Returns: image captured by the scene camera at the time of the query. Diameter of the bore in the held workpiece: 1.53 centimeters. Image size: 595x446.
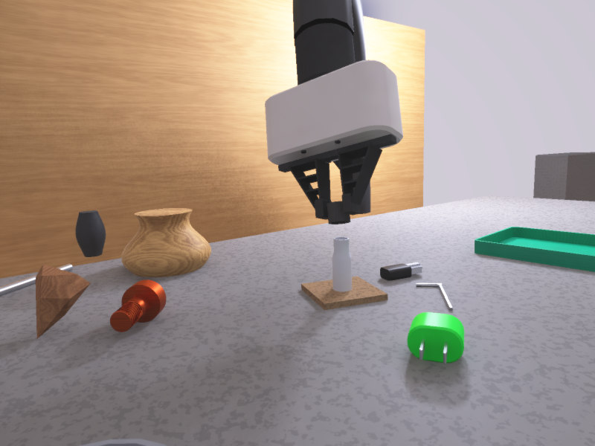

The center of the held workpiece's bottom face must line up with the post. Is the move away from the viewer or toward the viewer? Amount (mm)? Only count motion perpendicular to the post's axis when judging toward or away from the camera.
Hard to tell from this view: somewhere between 5.0 mm toward and 13.0 mm away. I'd look again from closer, or from another side.
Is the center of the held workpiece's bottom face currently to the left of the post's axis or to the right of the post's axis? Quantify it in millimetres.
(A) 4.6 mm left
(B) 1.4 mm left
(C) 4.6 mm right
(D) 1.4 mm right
B
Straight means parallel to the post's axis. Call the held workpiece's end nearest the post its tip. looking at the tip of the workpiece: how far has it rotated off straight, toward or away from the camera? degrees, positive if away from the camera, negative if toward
-18°
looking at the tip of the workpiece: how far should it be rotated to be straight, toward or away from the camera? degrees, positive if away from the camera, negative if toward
+18°
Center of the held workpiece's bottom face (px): (339, 222)
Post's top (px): (341, 238)
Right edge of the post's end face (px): (349, 238)
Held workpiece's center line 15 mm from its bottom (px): (338, 205)
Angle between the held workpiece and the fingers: 0°
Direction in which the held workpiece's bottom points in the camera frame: [0.06, 0.98, -0.16]
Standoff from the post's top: 13.6 mm
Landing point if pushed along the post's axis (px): (339, 237)
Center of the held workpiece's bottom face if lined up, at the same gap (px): (341, 223)
